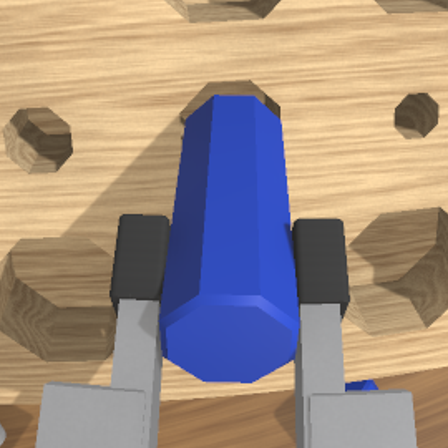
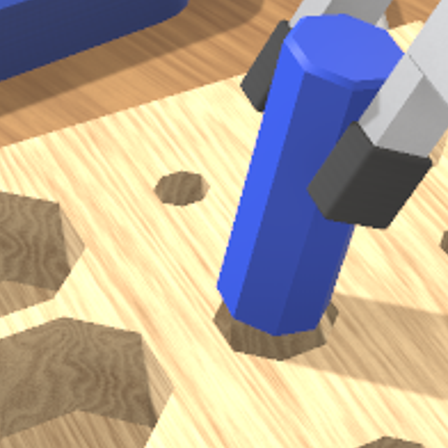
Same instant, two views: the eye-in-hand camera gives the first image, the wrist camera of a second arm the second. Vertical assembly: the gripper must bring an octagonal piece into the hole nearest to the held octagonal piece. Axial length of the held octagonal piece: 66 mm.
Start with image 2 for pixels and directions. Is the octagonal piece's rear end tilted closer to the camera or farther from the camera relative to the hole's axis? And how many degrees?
0°

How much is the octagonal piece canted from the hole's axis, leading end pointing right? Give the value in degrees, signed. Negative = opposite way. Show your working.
Leading end at [272, 298]
50 mm back along its center line: [328, 114]
If it were straight, that would be at [266, 109]
The difference has a component of 61.6 px right
At about 5.19 px/mm, that's 61.6 / 5.19 = 11.9 mm
Its rear end leans asin(11.9 / 50) = 14° that way, so its leading end points left
Final answer: -14

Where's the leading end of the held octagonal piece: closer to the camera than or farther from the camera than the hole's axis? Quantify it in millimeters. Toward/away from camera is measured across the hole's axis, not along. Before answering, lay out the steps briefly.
Image 2: leading end at [272, 298], hole at [275, 315]
Image 1: leading end at [233, 133], hole at [231, 129]
Let g be the gap along the axis, d the offset away from image 2's camera, and s the offset to the right in image 2
s ≈ -0.8 mm
In image 2 it looks 3.6 mm out along the axis: 0.72 g + 0.69 d = 3.6
In image 1 it looks 0.3 mm across the axis (right is positive): 0.79 d - 0.62 s = 0.3
Solving: g = 5.2 mm, d = -0.2 mm
Final answer: closer, 0.2 mm

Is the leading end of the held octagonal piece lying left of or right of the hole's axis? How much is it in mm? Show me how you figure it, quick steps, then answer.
Leading end at [272, 298], hole at [275, 315]
Gap along the axis ≈ 5.3 mm
Pushed straight in, it lands at [272, 316]
Its miss has a component of 3.5 px left
Scale that way ≈ 4.65 px/mm
Offset = 3.5 / 4.65 = 0.8 mm
Final answer: left, 0.8 mm
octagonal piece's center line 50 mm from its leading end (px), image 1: [230, 279]
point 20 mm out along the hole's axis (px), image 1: [239, 159]
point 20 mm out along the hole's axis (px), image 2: [274, 245]
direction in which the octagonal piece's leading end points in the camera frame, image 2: [-0.23, 0.77, 0.60]
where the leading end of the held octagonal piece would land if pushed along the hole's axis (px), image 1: [231, 126]

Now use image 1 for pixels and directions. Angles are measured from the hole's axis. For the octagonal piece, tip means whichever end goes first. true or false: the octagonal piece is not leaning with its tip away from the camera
true
